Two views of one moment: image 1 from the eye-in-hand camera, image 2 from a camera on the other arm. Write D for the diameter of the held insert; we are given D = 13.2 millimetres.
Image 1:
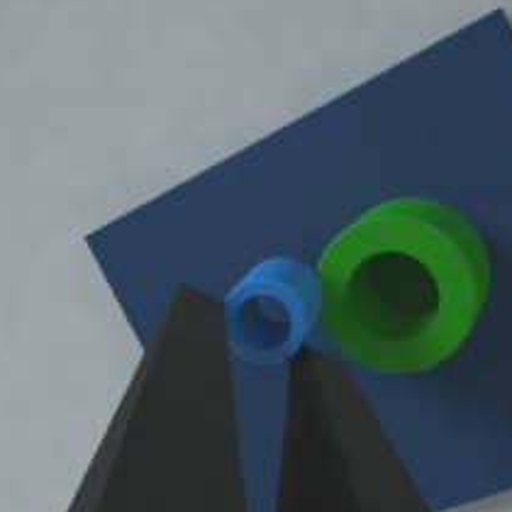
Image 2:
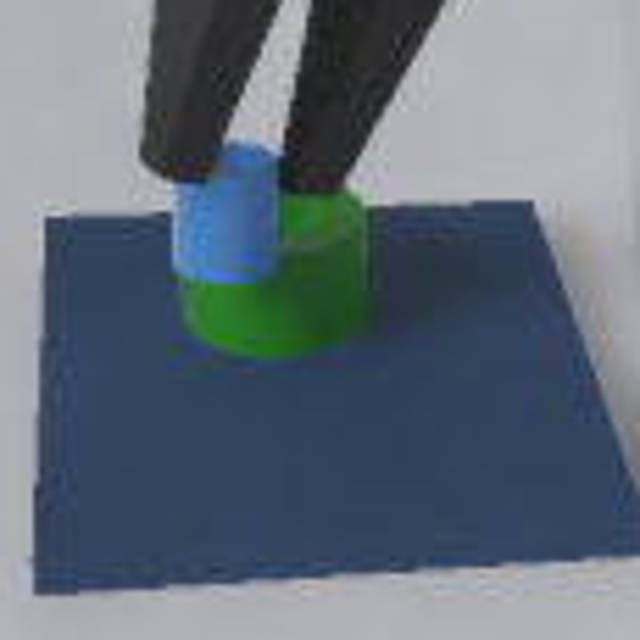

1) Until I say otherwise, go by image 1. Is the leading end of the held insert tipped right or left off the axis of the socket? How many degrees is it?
8° left
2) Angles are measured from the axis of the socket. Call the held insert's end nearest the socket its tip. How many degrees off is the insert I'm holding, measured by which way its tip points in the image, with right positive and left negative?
-8°
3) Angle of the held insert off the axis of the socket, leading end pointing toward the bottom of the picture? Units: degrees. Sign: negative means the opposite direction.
2
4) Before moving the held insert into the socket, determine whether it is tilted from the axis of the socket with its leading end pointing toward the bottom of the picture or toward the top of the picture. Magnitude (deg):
2° down
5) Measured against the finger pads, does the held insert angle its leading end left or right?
Right
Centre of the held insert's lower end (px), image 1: (281, 297)
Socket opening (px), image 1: (392, 296)
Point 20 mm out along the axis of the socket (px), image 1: (361, 334)
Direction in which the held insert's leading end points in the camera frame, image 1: [0.24, -0.26, 0.94]
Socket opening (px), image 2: (272, 210)
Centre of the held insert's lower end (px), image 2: (225, 264)
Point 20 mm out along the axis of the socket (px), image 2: (270, 77)
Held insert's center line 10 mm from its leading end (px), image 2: (225, 191)
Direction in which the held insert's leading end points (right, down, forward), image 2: [-0.08, 0.91, 0.41]
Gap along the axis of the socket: 0.11 cm
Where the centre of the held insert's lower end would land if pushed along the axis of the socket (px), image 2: (225, 271)
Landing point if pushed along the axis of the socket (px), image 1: (284, 295)
